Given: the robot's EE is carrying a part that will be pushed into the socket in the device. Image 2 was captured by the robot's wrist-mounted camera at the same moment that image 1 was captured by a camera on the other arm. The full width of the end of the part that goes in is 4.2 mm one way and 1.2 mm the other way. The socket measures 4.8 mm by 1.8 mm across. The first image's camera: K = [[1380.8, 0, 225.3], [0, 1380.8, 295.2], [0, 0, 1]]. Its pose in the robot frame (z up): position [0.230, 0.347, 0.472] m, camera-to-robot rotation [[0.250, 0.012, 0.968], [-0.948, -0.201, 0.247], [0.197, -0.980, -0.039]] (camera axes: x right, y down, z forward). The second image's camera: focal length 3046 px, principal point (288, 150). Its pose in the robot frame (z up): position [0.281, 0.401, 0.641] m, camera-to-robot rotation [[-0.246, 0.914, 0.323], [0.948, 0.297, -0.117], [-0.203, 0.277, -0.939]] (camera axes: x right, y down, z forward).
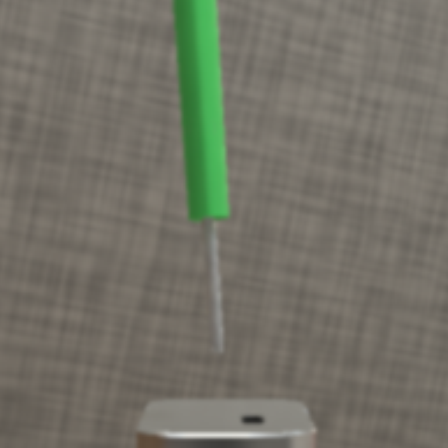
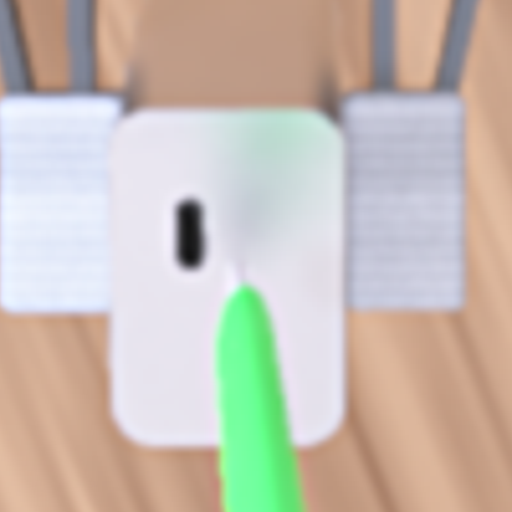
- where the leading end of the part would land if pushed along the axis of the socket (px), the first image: (217, 417)
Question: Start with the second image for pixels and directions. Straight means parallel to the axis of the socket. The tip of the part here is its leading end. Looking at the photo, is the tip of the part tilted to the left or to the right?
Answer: To the left.
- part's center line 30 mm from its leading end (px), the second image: (261, 481)
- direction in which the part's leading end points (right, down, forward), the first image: [0.07, 1.00, 0.00]
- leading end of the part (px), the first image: (217, 352)
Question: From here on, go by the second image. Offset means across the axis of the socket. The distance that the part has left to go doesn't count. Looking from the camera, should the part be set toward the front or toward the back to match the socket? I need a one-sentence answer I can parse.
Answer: It should be set toward the front.
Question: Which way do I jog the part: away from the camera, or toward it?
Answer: toward
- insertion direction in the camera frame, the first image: [0.00, 1.00, 0.05]
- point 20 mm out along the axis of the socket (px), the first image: (252, 198)
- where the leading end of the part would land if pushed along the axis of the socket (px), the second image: (239, 255)
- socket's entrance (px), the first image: (252, 419)
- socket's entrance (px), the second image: (190, 234)
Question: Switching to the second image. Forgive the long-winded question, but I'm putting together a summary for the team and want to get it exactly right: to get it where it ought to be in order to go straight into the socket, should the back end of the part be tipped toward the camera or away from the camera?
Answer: Toward
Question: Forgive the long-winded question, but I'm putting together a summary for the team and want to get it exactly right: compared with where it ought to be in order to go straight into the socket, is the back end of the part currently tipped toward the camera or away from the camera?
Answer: Away
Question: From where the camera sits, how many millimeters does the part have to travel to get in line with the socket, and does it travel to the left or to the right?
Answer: 3.3 mm, to the left
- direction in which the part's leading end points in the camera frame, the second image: [-0.06, -0.32, 0.95]
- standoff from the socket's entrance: 6.0 mm
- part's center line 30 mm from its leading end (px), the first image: (195, 25)
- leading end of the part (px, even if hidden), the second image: (236, 283)
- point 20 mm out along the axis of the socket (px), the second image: (177, 335)
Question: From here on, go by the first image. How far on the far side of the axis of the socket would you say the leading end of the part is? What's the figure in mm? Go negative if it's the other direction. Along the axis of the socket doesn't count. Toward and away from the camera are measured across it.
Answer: +1.4
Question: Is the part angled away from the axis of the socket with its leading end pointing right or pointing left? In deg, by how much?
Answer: right, 3.8 degrees
